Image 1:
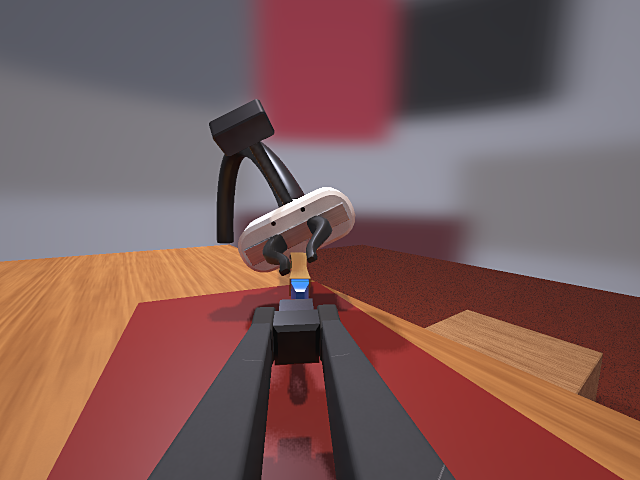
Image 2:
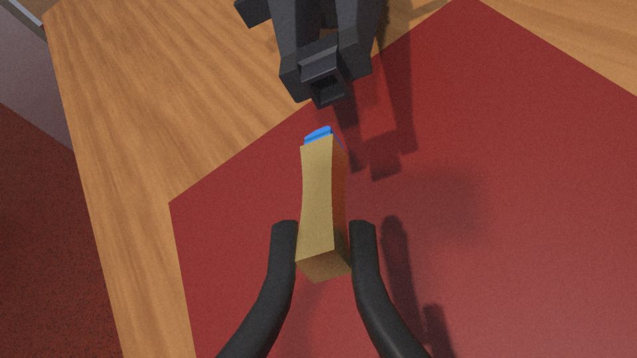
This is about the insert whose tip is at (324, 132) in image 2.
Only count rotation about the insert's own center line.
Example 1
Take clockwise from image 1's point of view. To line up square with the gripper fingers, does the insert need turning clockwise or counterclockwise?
Counterclockwise

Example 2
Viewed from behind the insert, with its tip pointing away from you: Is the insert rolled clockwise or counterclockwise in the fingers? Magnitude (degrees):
Counterclockwise, 28°
